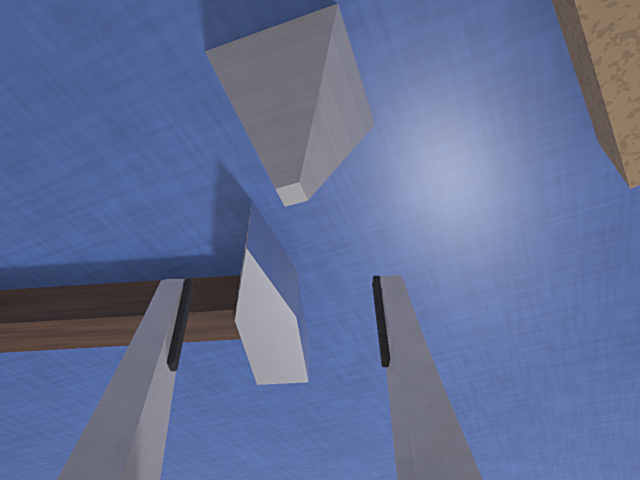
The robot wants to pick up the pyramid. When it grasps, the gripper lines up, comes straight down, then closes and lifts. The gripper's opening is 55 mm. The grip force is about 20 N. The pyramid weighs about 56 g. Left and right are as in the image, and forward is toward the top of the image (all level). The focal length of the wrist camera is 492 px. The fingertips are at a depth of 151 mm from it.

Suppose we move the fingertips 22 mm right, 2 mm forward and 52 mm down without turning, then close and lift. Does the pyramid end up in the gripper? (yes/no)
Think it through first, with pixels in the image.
Open fingertips: (272, 169) and (417, 167)
Their height above the table: 26 mm
Way in: a finger hits the pyramid at (270, 176).
Answer: no

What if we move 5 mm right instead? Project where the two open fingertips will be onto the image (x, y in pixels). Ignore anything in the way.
(207, 282) and (387, 279)

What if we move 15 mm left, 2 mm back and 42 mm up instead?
(107, 420) and (327, 416)

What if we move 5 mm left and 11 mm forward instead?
(166, 259) and (356, 255)

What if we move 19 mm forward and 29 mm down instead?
(195, 173) and (368, 171)
